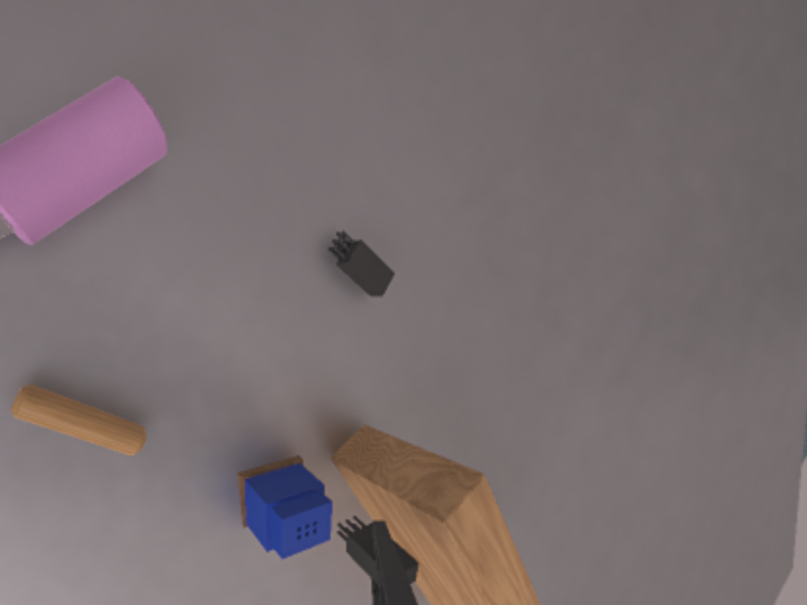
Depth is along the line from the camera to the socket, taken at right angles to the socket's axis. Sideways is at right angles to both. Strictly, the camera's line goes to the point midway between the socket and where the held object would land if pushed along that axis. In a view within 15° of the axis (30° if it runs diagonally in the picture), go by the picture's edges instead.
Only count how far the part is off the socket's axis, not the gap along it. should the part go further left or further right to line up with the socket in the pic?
further left

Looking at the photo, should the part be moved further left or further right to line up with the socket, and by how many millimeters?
Further left, 11.5 mm
